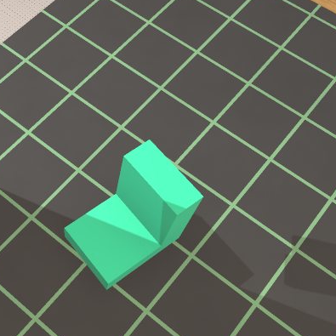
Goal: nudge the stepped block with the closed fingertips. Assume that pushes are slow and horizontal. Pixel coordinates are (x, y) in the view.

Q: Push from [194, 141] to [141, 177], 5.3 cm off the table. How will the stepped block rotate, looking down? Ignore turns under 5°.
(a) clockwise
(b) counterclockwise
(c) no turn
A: b

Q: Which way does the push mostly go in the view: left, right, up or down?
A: left
